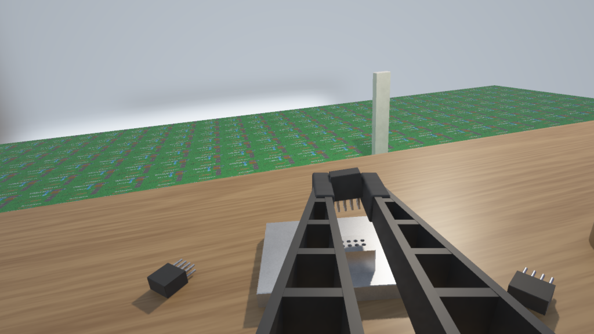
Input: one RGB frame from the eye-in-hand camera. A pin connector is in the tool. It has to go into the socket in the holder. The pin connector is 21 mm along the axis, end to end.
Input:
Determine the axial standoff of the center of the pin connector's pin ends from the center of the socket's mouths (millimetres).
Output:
13.5
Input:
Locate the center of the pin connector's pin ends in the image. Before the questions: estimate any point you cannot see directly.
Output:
[348, 208]
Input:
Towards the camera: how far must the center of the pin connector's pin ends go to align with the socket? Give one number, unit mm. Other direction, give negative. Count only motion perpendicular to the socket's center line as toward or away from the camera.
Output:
11.4
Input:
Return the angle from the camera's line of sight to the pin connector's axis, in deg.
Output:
61
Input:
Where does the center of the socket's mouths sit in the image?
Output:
[352, 243]
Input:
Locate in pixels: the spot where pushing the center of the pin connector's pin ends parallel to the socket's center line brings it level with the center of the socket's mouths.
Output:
[348, 230]
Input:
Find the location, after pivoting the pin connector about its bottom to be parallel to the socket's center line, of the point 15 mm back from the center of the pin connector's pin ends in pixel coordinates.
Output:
[348, 182]
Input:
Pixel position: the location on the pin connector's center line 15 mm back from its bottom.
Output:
[345, 182]
